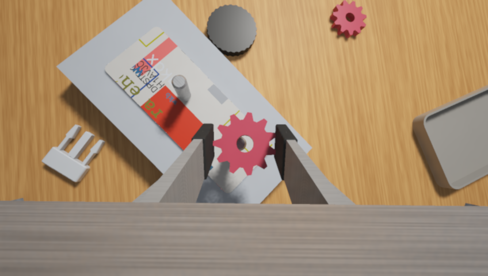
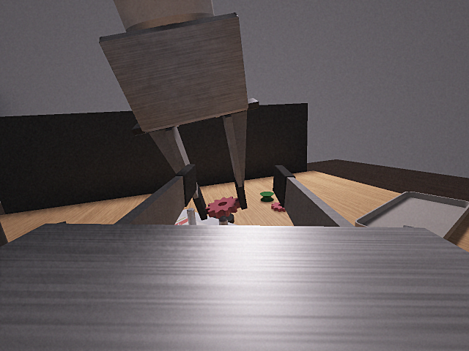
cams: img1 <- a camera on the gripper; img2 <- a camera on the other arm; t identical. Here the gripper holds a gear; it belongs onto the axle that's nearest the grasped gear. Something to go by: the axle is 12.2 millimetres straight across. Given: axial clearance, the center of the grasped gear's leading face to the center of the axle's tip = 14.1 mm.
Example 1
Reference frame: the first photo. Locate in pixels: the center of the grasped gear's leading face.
[244, 144]

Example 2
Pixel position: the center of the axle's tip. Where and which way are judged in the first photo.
[239, 143]

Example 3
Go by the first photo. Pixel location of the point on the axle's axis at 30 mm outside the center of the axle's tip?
[244, 140]

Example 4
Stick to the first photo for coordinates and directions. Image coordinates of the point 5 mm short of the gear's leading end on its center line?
[244, 143]

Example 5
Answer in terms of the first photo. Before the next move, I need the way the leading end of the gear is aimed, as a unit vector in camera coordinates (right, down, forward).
[0.00, 0.08, 1.00]

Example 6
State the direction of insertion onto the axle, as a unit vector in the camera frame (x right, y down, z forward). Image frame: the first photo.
[-0.14, 0.09, 0.99]

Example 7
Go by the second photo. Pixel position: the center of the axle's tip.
[223, 218]

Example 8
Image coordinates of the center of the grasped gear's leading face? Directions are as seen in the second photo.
[224, 209]

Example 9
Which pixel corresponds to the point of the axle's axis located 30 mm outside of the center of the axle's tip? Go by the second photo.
[220, 198]

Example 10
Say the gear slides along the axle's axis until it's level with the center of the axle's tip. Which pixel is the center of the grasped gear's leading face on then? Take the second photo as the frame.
[224, 219]

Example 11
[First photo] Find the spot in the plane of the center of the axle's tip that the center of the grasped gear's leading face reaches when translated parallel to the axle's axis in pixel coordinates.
[242, 145]

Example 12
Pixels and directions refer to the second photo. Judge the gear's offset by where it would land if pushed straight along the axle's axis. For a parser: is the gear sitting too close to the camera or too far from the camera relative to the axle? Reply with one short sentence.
It is too close to the camera.

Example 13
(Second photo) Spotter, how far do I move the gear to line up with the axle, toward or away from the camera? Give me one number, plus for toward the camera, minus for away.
-1 mm

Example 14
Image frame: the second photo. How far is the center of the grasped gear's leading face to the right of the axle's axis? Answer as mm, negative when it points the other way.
+3

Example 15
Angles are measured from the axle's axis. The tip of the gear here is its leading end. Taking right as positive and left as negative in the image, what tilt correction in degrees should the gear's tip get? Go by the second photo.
-8.2°

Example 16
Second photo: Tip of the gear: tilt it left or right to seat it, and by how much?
Left by 8.2°

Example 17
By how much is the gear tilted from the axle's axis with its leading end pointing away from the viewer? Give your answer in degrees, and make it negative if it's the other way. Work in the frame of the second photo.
+0.9

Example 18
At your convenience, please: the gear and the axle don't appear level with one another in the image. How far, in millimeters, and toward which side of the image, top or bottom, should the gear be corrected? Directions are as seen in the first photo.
Toward the top, 1 mm

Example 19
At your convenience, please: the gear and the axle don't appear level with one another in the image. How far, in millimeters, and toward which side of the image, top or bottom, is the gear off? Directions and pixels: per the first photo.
Toward the bottom, 1 mm

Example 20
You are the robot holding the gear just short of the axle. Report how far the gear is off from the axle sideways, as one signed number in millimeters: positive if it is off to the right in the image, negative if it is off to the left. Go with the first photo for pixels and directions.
+3 mm
